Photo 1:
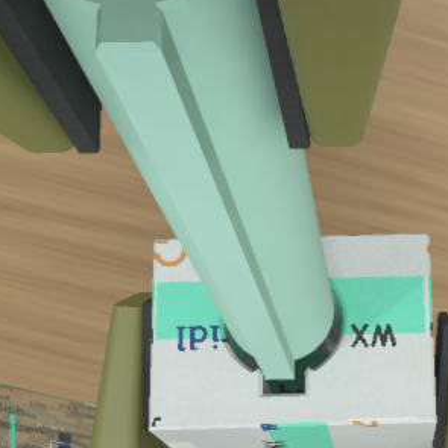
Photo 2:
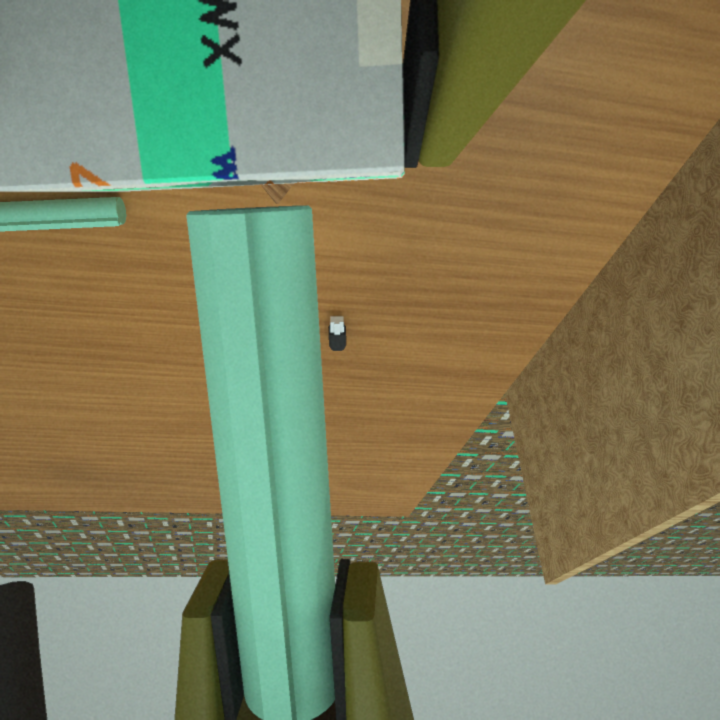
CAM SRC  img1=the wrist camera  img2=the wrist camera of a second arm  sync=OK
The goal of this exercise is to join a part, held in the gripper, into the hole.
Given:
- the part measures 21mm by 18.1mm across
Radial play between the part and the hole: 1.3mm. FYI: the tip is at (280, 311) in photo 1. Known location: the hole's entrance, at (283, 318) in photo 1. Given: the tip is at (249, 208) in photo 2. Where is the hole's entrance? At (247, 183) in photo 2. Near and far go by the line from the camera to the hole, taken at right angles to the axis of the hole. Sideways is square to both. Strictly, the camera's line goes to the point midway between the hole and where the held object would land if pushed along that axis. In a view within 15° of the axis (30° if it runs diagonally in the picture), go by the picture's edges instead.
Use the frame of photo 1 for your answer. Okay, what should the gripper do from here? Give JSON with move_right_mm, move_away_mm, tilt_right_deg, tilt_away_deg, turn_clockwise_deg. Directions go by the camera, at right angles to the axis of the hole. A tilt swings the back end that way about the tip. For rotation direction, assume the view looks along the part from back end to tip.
{"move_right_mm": 0.0, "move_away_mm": 0.0, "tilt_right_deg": 0, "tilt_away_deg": 0, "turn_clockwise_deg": 0}
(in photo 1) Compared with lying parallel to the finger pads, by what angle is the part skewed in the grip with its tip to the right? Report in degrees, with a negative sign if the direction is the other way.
0
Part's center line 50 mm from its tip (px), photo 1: (224, 158)
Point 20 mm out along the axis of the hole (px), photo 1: (266, 273)
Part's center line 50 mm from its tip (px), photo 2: (277, 512)
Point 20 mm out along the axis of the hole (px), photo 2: (259, 319)
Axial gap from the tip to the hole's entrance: 3.5 mm
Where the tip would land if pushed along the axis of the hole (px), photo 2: (247, 183)
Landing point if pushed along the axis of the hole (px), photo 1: (283, 318)
